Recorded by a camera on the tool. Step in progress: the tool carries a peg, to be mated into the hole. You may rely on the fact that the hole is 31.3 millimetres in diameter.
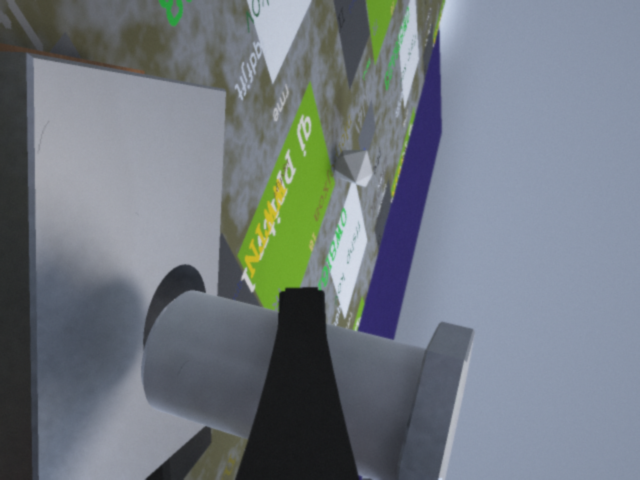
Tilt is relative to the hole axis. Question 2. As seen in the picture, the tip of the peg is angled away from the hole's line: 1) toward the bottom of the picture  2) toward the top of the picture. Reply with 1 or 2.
2

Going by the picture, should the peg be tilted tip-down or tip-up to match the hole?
tip-down

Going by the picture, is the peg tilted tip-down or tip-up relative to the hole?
tip-up

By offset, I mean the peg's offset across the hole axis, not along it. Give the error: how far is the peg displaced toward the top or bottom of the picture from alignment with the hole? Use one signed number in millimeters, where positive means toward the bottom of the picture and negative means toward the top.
+6.2 mm

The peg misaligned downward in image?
Yes

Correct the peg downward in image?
No

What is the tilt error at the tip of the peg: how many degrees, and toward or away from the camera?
1.5° toward the camera

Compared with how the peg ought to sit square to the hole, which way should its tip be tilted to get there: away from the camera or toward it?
Away from the camera

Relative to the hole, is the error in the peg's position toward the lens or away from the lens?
Toward the lens

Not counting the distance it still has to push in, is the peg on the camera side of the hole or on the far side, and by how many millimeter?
On the camera side, 21.8 mm.

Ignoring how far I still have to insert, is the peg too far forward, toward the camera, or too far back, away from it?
It's too far forward.
